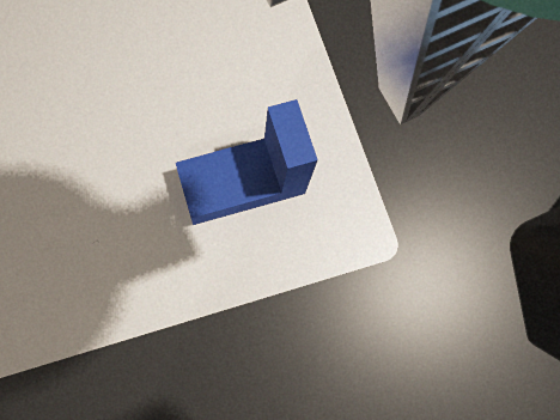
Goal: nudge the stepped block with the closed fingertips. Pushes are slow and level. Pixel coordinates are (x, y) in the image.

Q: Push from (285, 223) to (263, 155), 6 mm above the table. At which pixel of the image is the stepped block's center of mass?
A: (257, 168)

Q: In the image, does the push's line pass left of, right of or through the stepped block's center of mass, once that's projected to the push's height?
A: Right of it

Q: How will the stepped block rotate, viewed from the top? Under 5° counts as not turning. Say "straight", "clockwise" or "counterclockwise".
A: counterclockwise
